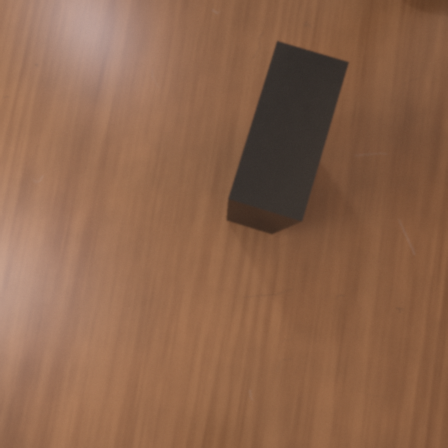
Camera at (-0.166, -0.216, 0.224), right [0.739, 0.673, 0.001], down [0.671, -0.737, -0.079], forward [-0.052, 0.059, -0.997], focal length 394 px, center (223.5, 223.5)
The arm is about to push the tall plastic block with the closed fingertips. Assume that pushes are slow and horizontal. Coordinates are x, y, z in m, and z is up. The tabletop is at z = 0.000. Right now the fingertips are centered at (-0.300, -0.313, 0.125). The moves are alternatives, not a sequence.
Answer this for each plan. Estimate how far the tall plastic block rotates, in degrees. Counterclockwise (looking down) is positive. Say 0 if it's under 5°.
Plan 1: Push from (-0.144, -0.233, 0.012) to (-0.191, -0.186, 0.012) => -43
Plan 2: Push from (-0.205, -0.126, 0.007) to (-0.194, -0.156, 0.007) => 6
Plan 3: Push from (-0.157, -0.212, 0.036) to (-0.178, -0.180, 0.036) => -20
